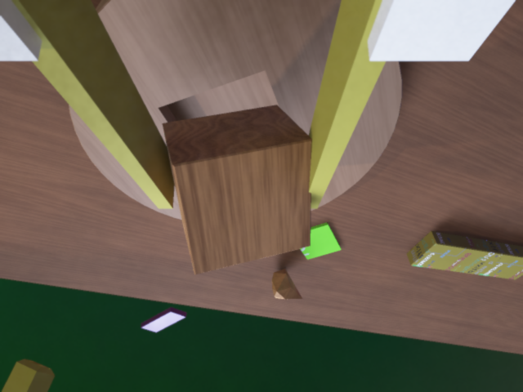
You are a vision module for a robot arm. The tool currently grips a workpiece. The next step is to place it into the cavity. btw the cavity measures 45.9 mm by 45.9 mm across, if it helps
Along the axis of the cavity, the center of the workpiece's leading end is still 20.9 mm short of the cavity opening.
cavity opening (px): (232, 131)
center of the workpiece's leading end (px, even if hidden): (227, 164)
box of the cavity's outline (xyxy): [157, 70, 296, 179]
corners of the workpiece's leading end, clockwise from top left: (163, 123), (275, 105), (279, 198), (182, 219)
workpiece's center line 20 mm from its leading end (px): (239, 189)
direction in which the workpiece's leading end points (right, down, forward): [-0.29, -0.50, 0.81]
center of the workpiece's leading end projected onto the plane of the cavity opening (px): (226, 131)
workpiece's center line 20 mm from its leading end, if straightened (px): (228, 203)
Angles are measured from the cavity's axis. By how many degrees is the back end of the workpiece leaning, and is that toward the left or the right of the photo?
12.3°, toward the right.
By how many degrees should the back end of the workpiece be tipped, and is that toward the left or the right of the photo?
12.3°, toward the left.
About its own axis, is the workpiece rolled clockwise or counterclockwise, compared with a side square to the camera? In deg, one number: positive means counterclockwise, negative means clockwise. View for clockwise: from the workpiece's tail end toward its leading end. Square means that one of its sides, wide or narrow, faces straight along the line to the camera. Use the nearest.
-17.7
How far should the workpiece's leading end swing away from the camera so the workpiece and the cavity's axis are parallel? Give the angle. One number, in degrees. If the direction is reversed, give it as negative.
-17.3
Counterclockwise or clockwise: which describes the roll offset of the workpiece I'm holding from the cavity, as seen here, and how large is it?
Clockwise, 18.8°.
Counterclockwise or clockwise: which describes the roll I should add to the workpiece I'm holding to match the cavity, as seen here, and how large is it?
Counterclockwise, 18.8°.
